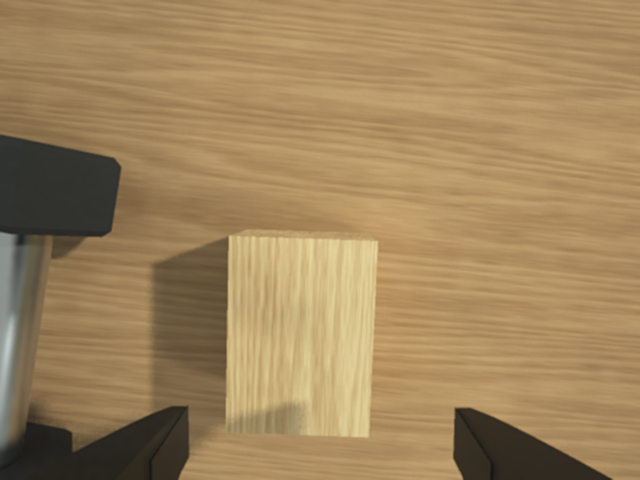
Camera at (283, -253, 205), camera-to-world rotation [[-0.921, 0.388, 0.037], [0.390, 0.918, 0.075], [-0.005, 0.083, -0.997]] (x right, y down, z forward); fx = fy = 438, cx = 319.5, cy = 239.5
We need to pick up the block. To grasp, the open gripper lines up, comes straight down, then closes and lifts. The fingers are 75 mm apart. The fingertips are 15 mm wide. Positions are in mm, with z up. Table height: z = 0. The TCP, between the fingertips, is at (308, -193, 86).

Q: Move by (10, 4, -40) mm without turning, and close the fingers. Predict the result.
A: The fingers miss it, and close on air.

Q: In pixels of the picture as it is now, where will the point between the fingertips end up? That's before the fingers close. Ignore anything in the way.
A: (300, 395)

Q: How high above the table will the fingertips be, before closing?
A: 46 mm

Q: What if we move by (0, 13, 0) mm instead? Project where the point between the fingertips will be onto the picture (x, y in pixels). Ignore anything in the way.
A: (338, 472)
